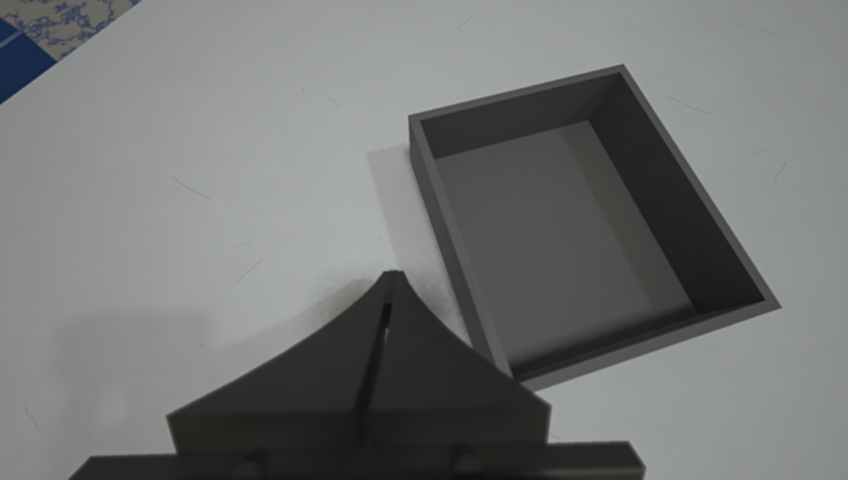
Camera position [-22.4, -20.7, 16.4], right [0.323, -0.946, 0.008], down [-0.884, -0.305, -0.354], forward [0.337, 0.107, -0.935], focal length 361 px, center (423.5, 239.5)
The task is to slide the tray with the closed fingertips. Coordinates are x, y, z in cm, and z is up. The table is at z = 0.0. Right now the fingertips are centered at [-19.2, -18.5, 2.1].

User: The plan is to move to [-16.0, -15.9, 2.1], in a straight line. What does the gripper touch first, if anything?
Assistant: Nothing

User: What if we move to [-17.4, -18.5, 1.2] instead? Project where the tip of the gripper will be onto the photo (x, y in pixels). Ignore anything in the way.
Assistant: [410, 247]

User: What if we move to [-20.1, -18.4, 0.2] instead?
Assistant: [389, 307]
